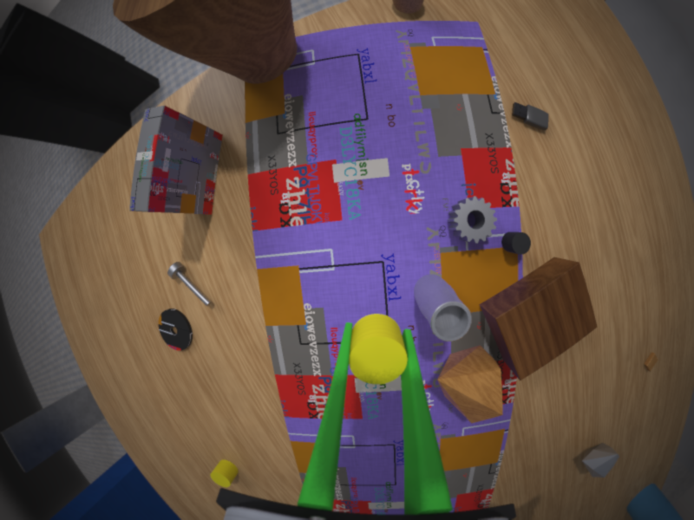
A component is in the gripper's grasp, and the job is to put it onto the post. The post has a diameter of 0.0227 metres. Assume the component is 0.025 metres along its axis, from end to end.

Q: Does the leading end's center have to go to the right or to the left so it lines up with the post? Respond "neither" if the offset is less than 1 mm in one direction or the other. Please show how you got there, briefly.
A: Leading end at [376, 336], post at [451, 322]
Gap along the axis ≈ 2.0 mm
Pushed straight on, it lands at [376, 334]
Its miss has a component of 76.7 px to the left
Scale that way ≈ 1.89 px/mm
Offset = 76.7 / 1.89 = 40.6 mm
Answer: Right
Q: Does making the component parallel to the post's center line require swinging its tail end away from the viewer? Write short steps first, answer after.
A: Leading end at [376, 336]
20 mm back along its center line: [377, 356]
If it were straight, that would be at [374, 351]
The difference has a component of 5.6 px away from the viewer
At about 1.95 px/mm, that's 5.6 / 1.95 = 2.9 mm
Its tail end leans asin(2.9 / 20) = 8° that way, so its leading end points toward the viewer
Answer: No
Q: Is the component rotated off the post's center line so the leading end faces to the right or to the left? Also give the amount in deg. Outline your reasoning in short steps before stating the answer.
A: Leading end at [376, 336]
20 mm back along its center line: [377, 356]
If it were straight, that would be at [374, 351]
The difference has a component of 1.6 px to the right
At about 2.14 px/mm, that's 1.6 / 2.14 = 0.7 mm
Its tail end leans asin(0.7 / 20) = 2° that way, so its leading end points to the left
Answer: 2 degrees left
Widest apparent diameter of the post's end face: 41 px
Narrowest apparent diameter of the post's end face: 37 px
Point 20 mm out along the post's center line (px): [460, 335]
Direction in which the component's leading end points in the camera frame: [0.05, -0.23, 0.97]
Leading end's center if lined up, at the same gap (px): [452, 323]
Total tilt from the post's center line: 8 degrees
